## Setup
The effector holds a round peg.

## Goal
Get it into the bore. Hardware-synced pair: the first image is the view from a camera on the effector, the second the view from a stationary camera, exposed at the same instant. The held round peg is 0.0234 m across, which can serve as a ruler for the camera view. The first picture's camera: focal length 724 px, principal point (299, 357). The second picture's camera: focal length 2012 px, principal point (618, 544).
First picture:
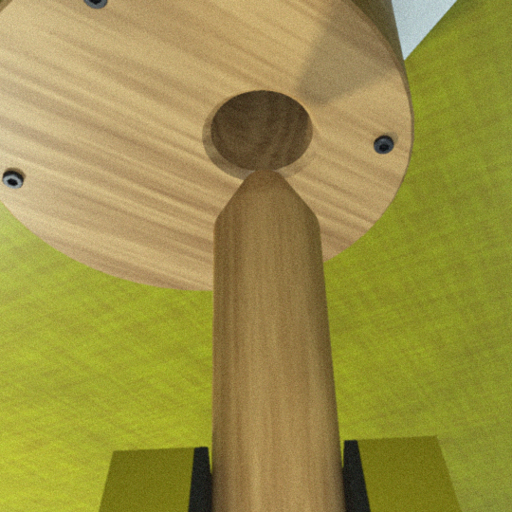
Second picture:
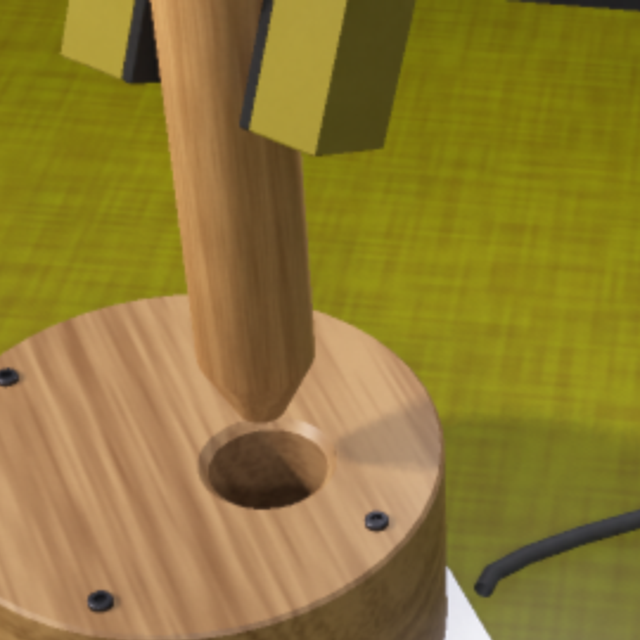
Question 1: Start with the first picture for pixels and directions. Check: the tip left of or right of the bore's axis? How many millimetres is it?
0 mm

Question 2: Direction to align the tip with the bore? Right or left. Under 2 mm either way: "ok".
ok
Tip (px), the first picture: (264, 185)
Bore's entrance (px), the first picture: (262, 138)
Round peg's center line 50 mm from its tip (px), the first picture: (272, 372)
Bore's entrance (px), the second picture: (267, 461)
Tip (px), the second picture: (261, 407)
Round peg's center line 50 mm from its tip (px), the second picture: (241, 202)
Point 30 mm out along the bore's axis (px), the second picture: (256, 349)
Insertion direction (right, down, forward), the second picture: [-0.05, 0.71, 0.70]
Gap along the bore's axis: 15 mm
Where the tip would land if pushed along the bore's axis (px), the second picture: (267, 463)
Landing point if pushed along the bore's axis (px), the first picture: (262, 139)

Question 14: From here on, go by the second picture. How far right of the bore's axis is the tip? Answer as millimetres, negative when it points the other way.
0
